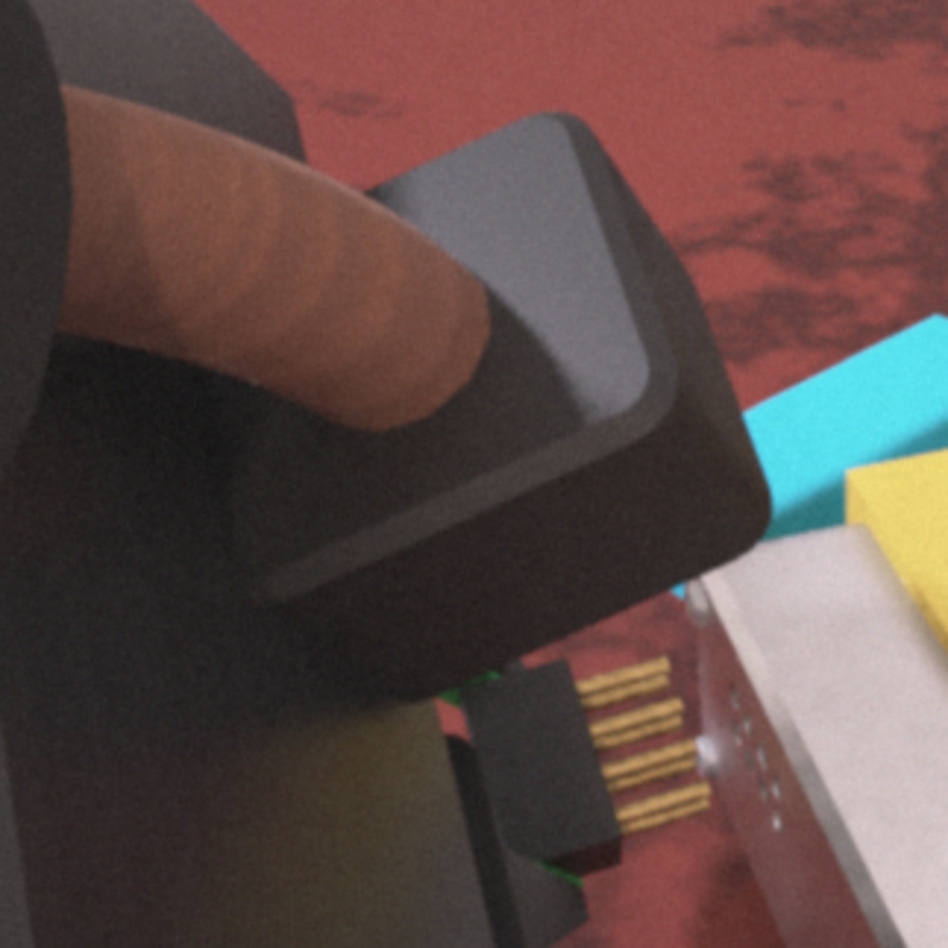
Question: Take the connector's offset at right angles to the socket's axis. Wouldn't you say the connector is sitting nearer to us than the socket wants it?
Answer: No

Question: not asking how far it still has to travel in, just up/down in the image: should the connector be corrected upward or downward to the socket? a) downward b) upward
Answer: a

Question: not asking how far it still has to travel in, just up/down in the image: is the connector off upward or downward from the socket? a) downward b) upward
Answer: b

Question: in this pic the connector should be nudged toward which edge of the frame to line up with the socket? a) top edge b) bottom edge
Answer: b

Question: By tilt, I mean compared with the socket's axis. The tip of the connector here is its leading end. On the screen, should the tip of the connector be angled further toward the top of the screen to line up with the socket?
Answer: No

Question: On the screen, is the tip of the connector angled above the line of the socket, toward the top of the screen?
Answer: Yes

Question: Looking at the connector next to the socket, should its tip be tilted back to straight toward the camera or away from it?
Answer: Its tip should be tilted back away from the camera.
